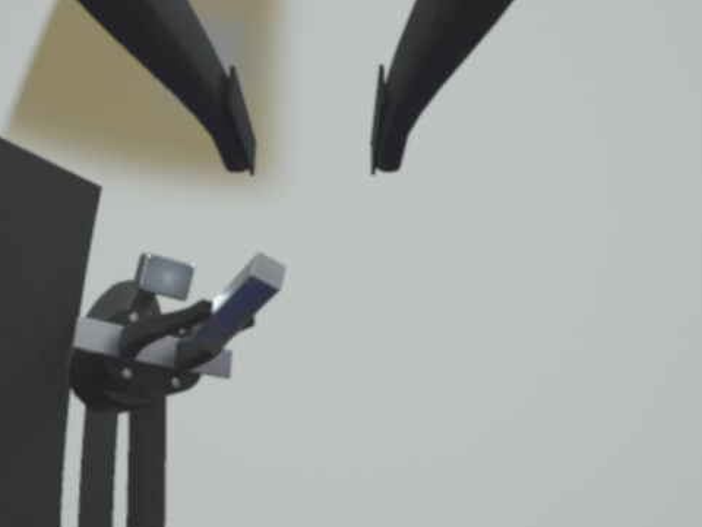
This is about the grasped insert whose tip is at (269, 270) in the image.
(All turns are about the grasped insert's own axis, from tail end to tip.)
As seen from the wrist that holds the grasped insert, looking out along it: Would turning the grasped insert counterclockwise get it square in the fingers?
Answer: No
